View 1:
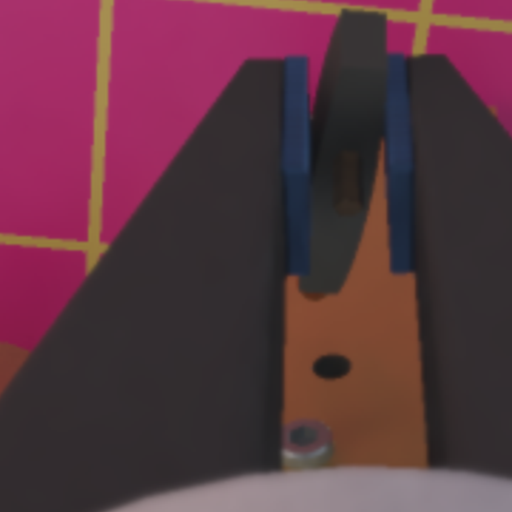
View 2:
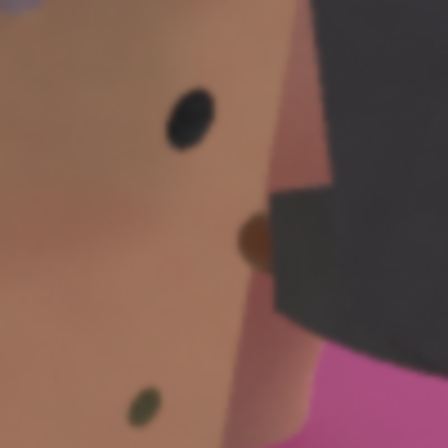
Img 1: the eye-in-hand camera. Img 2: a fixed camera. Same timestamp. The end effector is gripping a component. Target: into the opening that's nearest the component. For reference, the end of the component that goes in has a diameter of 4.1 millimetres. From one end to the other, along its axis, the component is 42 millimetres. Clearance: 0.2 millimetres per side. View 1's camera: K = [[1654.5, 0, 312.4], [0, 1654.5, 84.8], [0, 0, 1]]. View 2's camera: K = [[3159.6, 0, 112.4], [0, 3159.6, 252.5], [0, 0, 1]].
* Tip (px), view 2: [256, 239]
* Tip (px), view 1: [313, 290]
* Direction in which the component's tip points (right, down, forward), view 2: [-0.52, -0.11, 0.85]
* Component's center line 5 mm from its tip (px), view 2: [299, 247]
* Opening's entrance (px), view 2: [190, 119]

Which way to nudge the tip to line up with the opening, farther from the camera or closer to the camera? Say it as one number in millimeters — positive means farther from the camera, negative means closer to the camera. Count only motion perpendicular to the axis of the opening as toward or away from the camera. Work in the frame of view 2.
-4.6

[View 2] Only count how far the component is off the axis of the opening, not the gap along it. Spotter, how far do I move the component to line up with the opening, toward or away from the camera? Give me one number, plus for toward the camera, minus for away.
+4.6 mm
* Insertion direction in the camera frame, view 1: [0.07, 0.87, 0.49]

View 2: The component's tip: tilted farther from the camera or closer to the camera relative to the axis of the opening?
Farther

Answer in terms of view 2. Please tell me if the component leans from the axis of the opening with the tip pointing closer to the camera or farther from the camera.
Farther

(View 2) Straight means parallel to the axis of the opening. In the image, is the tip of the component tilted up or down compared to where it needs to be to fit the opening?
down

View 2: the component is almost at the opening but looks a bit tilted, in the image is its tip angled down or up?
its tip is angled down.
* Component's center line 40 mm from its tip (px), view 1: [361, 54]
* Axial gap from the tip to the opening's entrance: 6.0 mm
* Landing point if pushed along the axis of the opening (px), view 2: [194, 204]
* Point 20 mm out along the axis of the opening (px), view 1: [319, 220]
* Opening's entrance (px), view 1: [331, 366]
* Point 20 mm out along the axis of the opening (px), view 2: [408, 235]
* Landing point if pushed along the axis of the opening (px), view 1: [317, 331]
